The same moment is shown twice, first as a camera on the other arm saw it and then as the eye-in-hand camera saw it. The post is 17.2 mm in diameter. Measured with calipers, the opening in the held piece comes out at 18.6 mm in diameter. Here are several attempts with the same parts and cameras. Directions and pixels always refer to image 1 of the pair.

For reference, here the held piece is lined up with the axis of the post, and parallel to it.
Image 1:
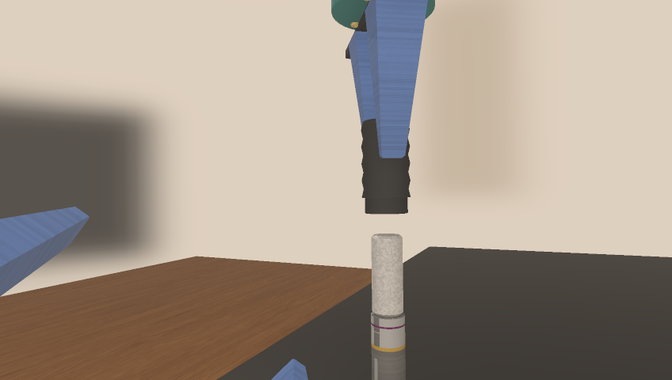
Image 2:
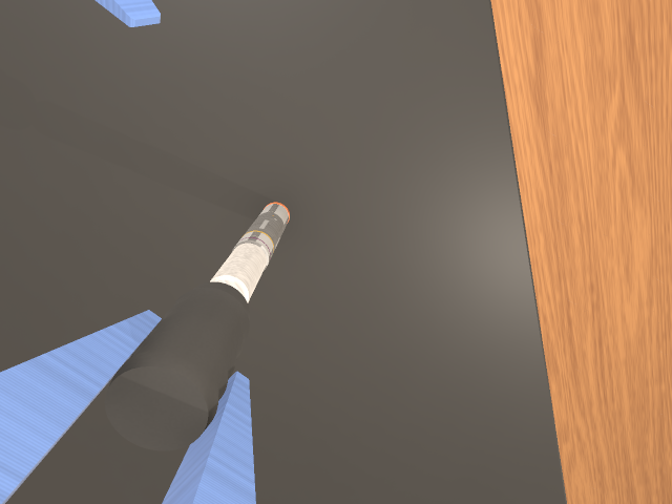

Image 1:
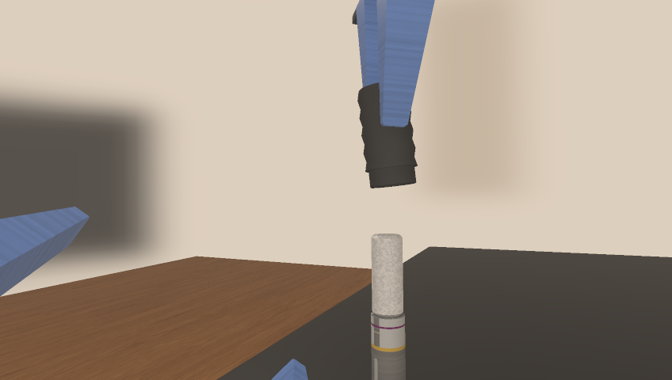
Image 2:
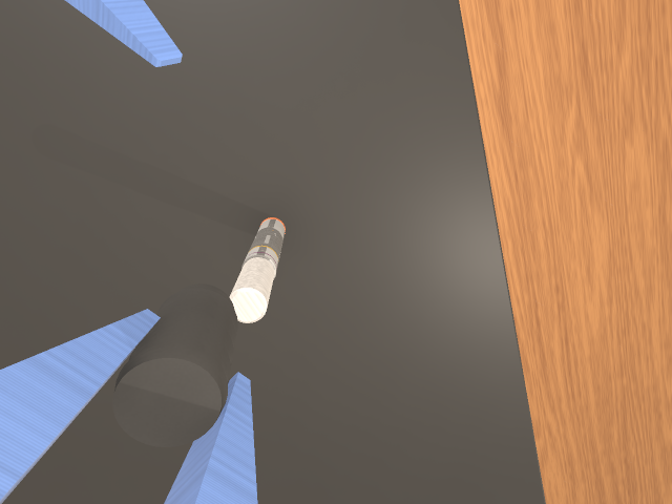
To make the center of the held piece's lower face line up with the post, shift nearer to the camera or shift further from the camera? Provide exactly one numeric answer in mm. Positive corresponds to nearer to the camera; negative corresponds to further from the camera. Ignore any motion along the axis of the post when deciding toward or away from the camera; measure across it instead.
-15.3

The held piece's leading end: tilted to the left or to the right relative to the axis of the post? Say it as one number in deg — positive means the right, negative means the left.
+5.6

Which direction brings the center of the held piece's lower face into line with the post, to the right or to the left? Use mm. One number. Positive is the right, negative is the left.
-3.9

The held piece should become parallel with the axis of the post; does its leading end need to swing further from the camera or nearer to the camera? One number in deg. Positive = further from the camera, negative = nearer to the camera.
+1.8

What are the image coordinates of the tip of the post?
[386, 234]

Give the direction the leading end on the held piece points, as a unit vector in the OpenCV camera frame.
[0.11, 0.99, -0.05]

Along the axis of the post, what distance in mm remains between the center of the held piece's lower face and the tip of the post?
27.1 mm
